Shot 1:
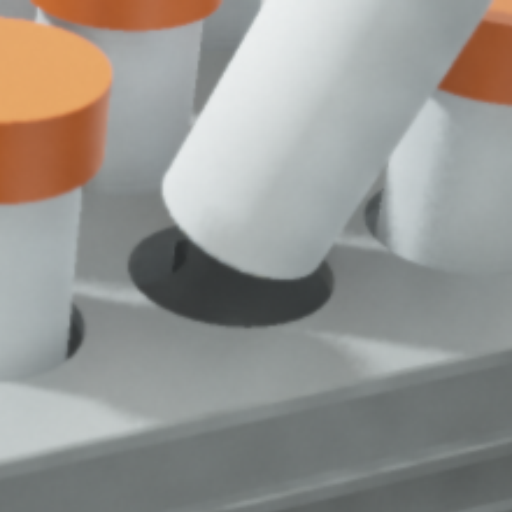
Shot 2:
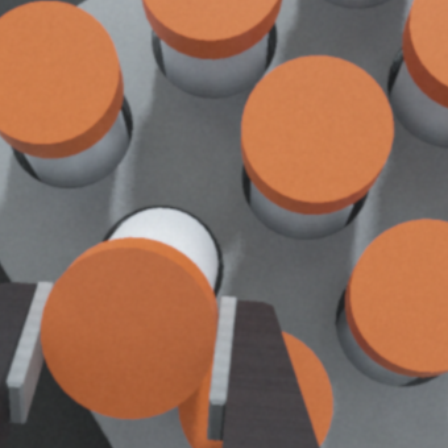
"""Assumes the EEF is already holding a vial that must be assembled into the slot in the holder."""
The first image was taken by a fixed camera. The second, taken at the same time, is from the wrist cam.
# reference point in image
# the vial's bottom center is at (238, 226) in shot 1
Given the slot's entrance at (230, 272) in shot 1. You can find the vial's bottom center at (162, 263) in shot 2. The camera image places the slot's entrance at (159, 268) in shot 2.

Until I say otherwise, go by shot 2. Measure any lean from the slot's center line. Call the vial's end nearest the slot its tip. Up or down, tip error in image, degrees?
Up 21°
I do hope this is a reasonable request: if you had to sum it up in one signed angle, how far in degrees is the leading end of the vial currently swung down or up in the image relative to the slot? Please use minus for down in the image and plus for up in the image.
+21°
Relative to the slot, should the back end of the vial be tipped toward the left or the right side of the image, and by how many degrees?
Toward the right side, 2 degrees
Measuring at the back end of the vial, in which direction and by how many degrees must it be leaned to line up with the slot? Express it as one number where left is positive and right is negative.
-2°
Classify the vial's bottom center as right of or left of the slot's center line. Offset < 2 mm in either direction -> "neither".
neither
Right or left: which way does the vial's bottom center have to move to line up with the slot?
Left
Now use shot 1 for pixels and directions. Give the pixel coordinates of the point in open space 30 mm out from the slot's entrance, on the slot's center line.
(264, 44)
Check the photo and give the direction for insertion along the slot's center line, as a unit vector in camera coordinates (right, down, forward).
[-0.01, 0.78, 0.63]
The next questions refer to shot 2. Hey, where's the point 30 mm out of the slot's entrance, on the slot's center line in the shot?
(148, 237)
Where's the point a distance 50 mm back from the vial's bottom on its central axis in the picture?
(133, 321)
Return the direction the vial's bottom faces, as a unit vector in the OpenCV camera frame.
[0.09, -0.24, 0.97]
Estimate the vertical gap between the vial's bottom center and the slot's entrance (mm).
6.0 mm
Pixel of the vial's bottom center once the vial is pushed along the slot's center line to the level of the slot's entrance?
(164, 268)
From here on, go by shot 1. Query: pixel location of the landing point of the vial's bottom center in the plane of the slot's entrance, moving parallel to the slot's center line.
(232, 268)
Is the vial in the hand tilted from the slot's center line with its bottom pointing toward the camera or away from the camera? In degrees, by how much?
Away, 1°
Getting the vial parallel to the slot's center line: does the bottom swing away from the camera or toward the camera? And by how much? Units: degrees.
Toward, 1°
